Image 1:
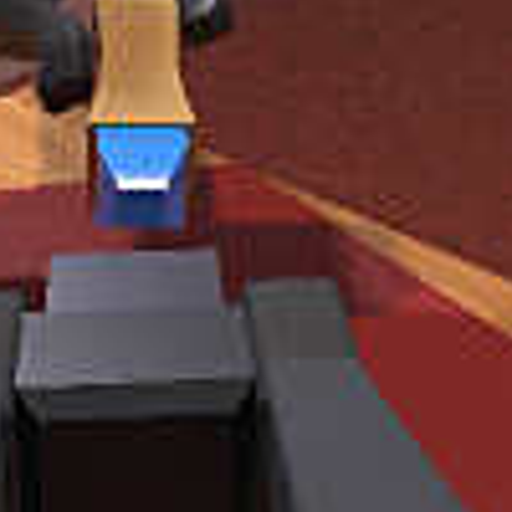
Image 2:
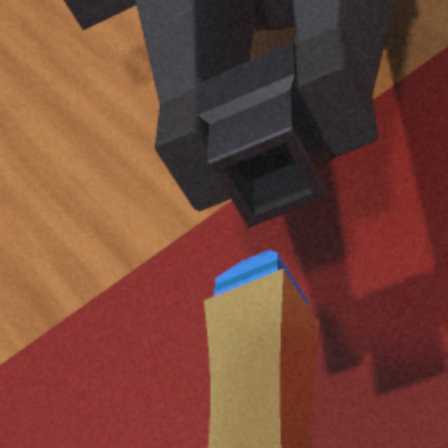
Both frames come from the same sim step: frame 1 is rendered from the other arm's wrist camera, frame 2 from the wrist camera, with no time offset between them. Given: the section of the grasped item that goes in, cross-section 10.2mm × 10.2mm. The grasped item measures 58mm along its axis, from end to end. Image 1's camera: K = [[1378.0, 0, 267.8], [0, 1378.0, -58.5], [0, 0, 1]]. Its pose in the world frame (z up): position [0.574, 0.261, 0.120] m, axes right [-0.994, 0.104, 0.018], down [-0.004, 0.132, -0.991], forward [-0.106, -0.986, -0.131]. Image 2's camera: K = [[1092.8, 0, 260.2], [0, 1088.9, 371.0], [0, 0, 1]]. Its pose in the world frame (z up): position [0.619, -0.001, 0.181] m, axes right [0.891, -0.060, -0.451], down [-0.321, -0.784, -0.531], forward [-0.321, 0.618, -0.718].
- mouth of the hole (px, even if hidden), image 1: (135,323)
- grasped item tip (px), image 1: (141,208)
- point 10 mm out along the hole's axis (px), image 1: (134,271)
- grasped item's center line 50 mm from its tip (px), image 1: (137,51)
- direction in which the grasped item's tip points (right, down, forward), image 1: [0.10, 0.27, -0.96]
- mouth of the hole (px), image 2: (269,180)
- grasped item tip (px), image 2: (262,266)
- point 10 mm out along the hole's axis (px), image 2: (269,216)
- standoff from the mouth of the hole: 22.8 mm
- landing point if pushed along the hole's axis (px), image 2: (262,179)
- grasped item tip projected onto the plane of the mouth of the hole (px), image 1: (144,316)
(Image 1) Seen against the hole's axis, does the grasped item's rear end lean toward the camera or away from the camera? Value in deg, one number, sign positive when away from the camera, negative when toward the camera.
-1
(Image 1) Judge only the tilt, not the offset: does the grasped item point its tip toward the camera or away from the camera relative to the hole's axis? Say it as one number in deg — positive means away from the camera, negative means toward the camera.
1
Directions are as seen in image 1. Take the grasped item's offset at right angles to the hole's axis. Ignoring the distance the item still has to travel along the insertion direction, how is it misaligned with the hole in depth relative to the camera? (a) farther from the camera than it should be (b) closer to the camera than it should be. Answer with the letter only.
b
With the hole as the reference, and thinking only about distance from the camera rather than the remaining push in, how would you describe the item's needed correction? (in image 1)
Further from the camera
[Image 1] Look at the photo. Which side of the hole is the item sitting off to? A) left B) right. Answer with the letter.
B
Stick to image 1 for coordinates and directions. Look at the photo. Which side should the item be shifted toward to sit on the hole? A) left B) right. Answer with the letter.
A
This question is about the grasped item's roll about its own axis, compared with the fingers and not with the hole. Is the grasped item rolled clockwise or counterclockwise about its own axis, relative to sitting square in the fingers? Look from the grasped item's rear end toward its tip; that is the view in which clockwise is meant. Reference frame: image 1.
counterclockwise
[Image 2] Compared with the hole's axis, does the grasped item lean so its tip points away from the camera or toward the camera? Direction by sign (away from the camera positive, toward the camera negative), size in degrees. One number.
1
